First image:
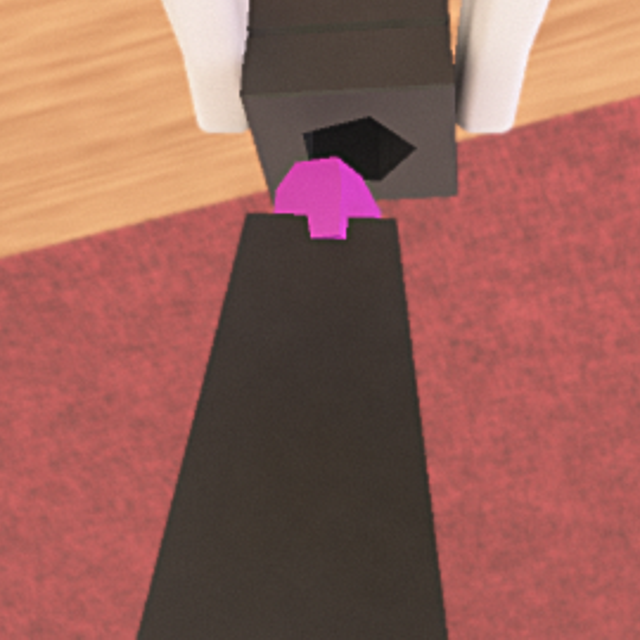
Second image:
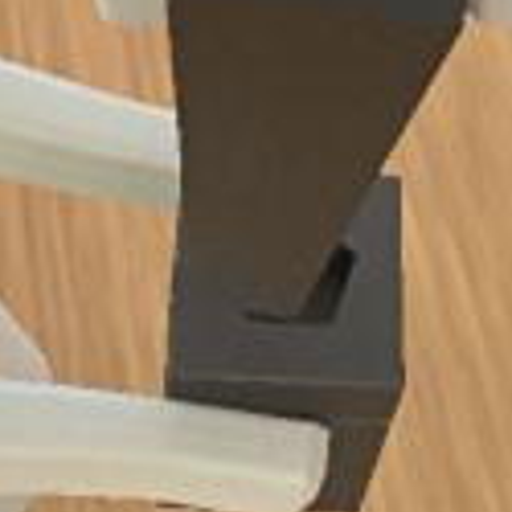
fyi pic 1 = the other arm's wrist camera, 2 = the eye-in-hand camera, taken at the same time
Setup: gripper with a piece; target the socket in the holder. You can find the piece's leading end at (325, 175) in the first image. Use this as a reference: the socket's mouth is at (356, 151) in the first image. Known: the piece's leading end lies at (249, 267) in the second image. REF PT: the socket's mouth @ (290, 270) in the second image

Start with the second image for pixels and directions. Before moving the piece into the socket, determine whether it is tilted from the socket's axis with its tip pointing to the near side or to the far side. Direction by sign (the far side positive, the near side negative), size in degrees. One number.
2
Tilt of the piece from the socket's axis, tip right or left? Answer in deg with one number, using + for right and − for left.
-1
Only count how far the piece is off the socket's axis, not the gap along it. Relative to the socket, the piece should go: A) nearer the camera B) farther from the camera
B
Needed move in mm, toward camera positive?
-4 mm
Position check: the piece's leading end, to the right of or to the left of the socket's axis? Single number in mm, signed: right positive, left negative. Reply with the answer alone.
-4
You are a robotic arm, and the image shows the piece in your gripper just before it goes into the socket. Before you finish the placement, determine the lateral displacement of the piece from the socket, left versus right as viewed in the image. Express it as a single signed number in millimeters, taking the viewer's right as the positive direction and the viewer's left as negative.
-4 mm
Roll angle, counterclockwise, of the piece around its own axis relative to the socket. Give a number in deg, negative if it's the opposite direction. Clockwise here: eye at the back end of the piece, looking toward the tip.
-7
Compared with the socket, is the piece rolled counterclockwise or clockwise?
clockwise
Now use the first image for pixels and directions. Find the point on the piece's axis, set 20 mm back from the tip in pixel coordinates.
(315, 332)
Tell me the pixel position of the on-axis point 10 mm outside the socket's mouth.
(355, 220)
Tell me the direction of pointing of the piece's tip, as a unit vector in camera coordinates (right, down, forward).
[0.04, -0.79, 0.61]
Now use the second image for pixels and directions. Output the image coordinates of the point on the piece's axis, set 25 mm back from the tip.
(271, 158)
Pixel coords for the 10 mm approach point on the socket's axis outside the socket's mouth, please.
(299, 228)
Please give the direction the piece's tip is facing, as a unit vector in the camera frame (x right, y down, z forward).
[-0.12, 0.55, 0.83]
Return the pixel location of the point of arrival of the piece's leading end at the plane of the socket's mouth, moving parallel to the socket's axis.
(244, 295)
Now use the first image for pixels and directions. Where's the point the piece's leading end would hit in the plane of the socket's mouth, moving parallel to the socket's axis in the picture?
(326, 129)
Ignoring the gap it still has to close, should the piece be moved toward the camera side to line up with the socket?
No
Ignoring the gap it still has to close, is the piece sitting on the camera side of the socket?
Yes
